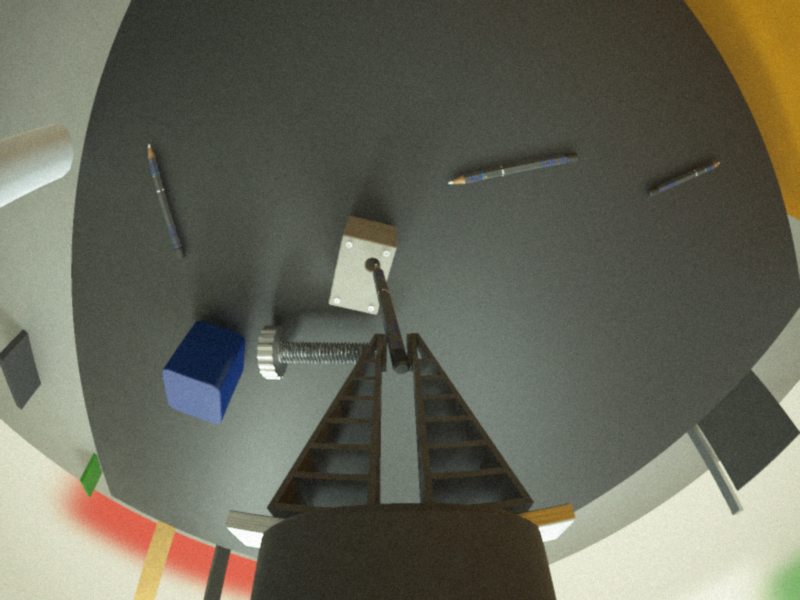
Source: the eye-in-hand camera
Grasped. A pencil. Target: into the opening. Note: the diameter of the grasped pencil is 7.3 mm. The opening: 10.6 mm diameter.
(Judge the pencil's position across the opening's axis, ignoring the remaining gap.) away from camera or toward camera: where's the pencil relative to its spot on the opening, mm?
toward camera, 1.2 mm

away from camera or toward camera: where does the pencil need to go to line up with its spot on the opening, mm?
away from camera, 1.2 mm

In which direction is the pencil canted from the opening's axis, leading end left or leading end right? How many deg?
left, 7.9 degrees

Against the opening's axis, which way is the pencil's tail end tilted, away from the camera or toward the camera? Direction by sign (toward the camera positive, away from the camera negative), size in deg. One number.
+2.2

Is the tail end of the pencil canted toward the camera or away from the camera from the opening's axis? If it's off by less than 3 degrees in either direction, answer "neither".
neither

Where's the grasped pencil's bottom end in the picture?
[376, 264]

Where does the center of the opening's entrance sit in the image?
[372, 264]

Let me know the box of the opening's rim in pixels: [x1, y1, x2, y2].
[364, 257, 380, 271]

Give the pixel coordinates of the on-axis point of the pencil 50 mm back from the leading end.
[385, 302]

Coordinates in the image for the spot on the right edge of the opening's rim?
[380, 265]

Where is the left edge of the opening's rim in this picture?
[364, 263]

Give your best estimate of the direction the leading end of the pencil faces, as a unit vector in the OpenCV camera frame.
[-0.16, -0.51, 0.85]

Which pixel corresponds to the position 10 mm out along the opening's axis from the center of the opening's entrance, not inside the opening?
[371, 271]

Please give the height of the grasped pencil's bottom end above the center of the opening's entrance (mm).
1.5 mm

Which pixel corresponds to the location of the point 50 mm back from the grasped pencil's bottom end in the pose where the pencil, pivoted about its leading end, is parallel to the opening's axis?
[372, 304]

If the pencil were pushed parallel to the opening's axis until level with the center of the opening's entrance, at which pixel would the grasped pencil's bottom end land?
[376, 263]
